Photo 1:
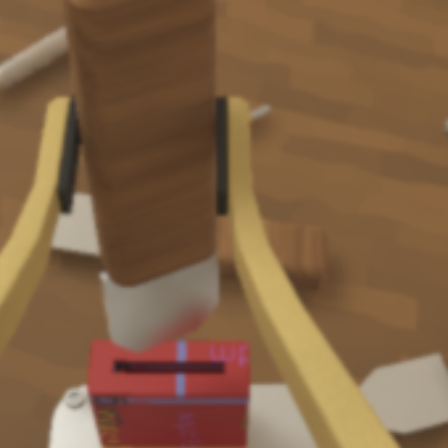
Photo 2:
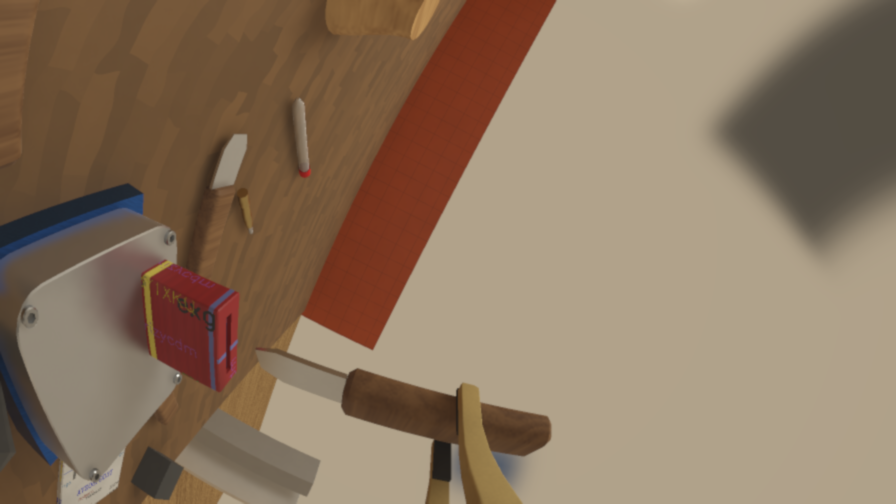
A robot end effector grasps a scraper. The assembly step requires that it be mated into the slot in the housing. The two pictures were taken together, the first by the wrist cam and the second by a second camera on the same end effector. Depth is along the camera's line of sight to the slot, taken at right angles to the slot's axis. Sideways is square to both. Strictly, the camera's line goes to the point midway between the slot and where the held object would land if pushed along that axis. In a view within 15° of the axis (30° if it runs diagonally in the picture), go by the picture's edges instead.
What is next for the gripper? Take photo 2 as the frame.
Roll the scraper 25° clockwise, as seen from its tail end. Then slide it straight in.
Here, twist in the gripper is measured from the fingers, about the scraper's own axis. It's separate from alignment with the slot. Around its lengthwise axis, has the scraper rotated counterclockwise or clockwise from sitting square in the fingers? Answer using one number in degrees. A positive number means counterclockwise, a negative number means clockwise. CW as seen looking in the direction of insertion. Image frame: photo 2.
+25
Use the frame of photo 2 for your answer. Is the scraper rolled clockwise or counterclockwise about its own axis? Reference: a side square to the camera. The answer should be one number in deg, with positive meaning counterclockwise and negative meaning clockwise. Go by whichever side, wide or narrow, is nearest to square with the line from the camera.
-21
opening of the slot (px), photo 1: (168, 367)
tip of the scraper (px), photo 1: (166, 339)
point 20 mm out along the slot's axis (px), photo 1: (164, 319)
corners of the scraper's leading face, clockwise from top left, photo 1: (135, 349), (195, 327), (197, 330), (137, 352)
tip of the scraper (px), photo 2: (258, 357)
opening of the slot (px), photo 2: (228, 345)
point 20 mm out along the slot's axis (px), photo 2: (281, 367)
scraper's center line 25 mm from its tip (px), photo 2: (329, 385)
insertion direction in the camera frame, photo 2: [-0.95, -0.31, -0.10]
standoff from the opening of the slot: 12 mm
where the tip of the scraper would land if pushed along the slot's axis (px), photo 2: (228, 344)
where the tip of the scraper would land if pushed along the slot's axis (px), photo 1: (168, 366)
